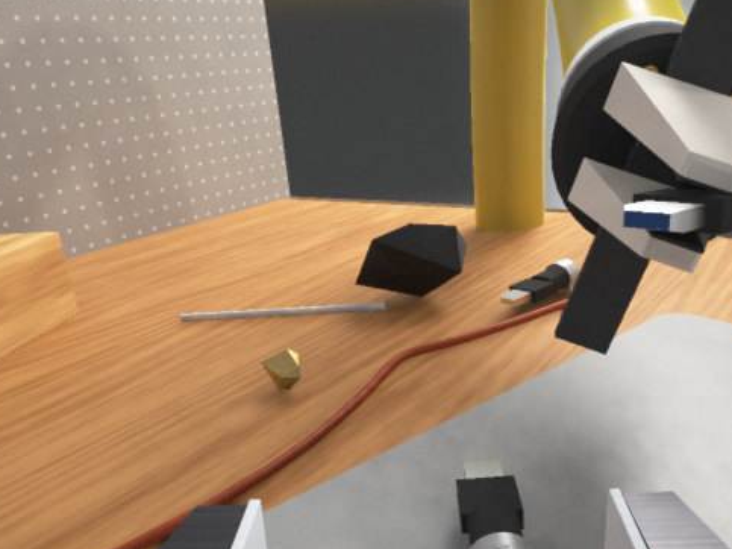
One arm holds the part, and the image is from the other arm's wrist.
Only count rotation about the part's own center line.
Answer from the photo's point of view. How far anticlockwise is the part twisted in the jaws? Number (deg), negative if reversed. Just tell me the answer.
+21
